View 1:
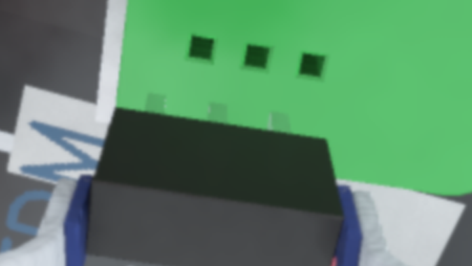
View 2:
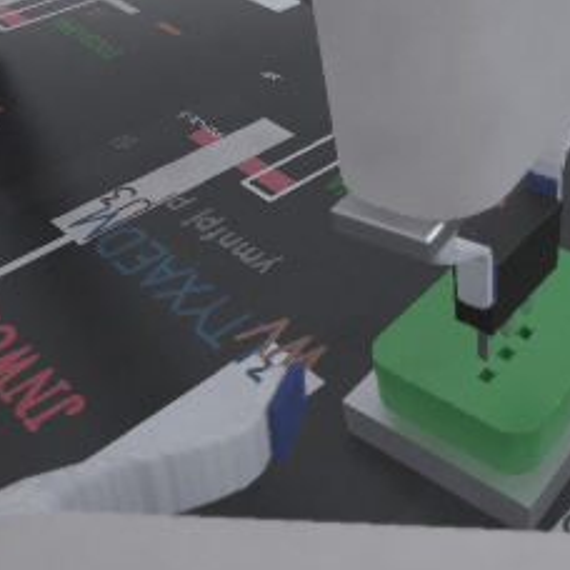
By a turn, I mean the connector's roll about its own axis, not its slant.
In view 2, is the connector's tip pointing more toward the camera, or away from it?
away
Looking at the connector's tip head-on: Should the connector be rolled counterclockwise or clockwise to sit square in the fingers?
clockwise
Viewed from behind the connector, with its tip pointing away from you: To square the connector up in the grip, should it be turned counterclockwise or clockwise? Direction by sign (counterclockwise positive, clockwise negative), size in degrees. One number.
7.0
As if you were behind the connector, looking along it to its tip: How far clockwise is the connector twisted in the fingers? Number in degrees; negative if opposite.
7.0
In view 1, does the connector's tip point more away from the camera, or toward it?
away
